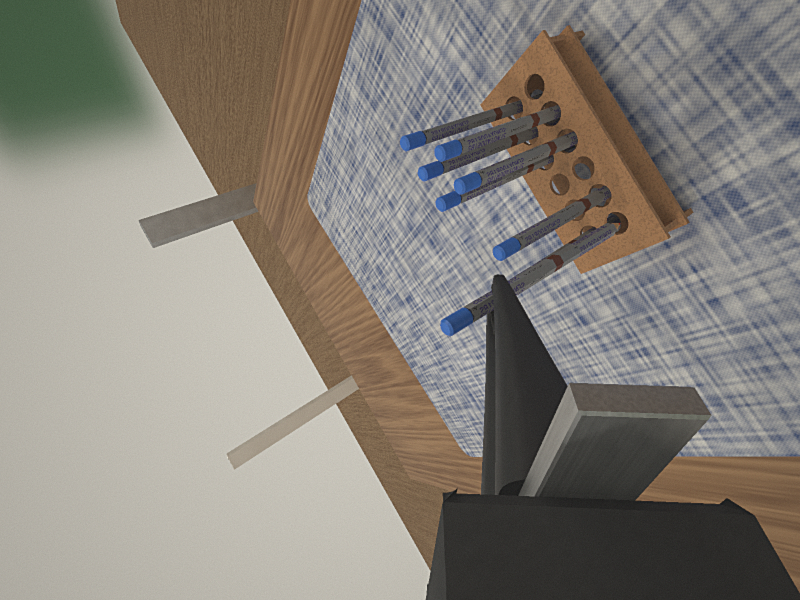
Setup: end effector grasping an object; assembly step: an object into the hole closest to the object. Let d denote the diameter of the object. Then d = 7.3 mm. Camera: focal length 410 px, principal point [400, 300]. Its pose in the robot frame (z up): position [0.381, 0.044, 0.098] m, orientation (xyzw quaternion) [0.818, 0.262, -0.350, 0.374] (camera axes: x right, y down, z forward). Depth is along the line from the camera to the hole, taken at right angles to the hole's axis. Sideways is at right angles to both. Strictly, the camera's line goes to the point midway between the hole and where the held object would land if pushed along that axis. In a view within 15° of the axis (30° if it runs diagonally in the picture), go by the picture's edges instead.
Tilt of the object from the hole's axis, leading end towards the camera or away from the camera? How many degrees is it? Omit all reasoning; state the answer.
0°
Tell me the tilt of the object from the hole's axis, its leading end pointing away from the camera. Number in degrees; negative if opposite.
0
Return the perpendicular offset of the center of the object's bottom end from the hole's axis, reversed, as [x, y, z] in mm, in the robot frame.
[-2.7, -5.5, 0.0]
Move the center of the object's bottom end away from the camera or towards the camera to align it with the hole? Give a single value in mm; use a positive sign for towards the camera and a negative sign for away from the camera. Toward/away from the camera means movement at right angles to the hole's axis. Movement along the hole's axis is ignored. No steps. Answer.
-6
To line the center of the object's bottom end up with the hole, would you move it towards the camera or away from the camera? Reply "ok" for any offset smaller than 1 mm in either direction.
away
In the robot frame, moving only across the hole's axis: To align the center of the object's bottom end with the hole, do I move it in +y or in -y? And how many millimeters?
-y, 5 mm
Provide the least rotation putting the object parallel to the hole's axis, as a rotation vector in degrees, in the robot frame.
[0, 1, 0]
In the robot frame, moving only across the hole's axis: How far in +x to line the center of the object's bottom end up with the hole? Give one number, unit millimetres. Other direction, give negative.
-3
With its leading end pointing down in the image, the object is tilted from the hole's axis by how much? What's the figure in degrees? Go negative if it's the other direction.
1
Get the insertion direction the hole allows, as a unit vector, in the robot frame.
[0.00, 0.00, -1.00]
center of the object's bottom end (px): [619, 223]
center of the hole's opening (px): [616, 223]
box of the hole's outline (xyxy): [604, 211, 628, 234]
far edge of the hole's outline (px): [606, 229]
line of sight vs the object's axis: 33°
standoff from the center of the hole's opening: 7 mm
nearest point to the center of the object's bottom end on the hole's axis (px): [609, 227]
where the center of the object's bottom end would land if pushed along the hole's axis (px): [626, 219]
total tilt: 1°
